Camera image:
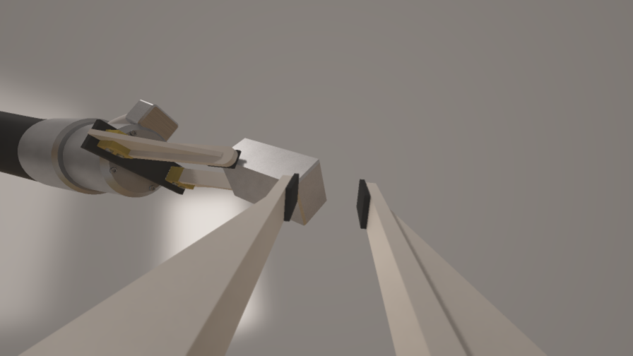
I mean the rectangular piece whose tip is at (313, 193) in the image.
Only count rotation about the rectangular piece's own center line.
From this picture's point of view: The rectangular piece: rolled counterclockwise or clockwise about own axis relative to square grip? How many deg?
28° clockwise
